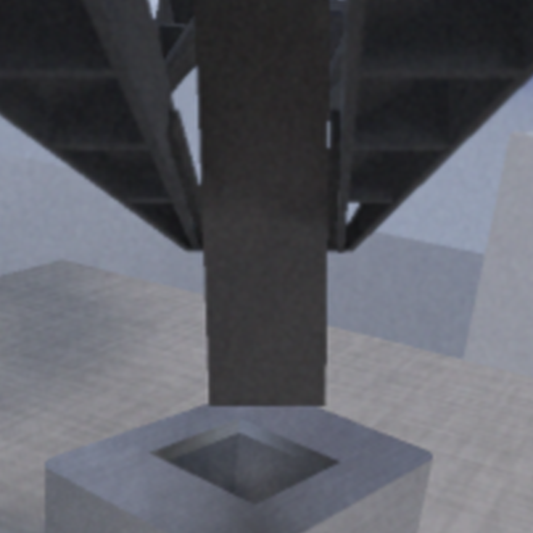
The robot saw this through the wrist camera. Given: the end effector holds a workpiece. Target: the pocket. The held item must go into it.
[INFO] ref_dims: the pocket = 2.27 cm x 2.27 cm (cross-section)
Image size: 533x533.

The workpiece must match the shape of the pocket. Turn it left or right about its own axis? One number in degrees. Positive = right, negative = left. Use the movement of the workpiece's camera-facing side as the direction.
-35.5

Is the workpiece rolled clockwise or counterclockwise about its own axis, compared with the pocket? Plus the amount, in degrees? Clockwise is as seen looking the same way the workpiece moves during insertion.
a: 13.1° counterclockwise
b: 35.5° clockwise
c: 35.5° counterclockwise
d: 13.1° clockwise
c

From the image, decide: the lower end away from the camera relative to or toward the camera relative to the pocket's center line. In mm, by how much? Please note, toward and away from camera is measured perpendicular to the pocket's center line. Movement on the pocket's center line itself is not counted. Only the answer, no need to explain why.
Away, 4.8 mm

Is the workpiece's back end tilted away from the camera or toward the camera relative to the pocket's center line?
Away

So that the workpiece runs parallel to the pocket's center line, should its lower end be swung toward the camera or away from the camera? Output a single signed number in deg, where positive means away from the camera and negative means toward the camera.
4.8

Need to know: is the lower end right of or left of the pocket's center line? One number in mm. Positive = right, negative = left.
3.3

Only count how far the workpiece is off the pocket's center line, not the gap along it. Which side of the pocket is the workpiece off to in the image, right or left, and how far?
Right, 3.3 mm

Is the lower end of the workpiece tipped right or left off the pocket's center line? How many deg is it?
Right, 6.8°

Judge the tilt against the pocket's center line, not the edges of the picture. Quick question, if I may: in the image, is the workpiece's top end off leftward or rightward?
It is off 6.8° leftward.

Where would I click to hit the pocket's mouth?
(246,457)

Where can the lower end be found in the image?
(270,389)

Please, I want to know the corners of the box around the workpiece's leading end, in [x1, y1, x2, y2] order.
[209, 374, 326, 406]

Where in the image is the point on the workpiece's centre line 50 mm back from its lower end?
(267,112)

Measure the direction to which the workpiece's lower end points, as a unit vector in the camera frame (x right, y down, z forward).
[0.00, 0.93, 0.36]

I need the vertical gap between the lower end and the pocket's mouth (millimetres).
12.7 mm

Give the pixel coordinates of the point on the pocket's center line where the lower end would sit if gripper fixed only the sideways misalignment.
(252,397)

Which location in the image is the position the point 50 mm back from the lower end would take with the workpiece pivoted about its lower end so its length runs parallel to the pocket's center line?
(301,116)

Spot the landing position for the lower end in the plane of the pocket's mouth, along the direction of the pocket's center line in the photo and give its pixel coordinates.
(264,448)
